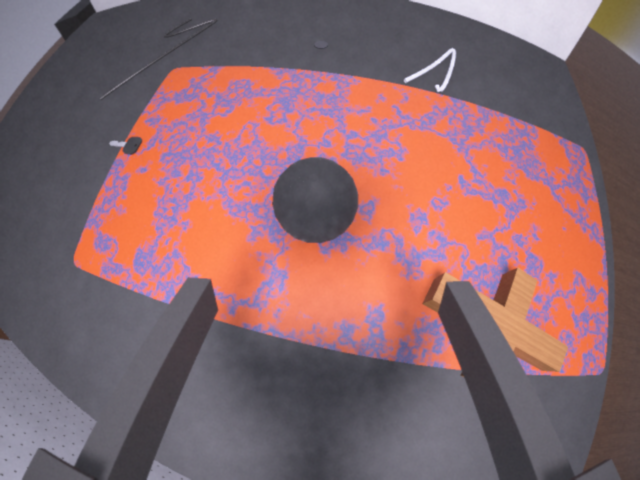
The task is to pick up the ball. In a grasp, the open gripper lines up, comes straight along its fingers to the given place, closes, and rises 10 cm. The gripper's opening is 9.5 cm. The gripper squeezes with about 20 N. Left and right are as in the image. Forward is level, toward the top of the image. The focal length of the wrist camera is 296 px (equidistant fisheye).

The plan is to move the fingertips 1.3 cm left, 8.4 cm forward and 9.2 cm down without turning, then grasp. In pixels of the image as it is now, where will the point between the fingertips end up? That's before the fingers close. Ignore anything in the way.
[311, 206]

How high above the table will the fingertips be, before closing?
3.9 cm

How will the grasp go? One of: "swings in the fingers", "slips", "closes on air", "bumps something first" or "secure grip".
secure grip
